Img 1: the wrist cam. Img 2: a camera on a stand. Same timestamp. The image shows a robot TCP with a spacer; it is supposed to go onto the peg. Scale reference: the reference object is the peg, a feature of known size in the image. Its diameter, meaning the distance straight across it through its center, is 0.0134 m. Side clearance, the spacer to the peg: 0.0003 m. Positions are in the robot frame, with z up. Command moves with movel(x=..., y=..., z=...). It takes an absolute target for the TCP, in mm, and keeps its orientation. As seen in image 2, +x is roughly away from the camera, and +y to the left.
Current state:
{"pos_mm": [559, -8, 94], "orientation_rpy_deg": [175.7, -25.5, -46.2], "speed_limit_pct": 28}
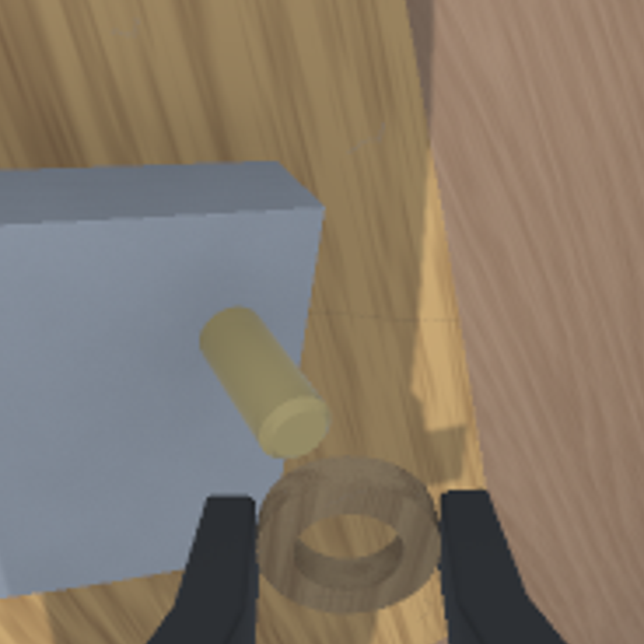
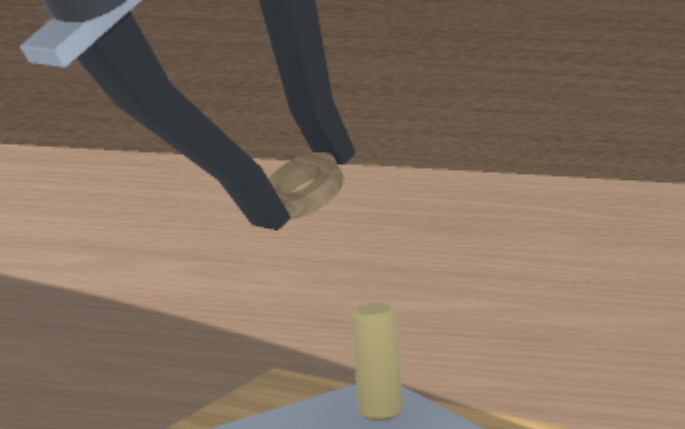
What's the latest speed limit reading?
28%
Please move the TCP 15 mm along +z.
movel(x=559, y=-8, z=109)
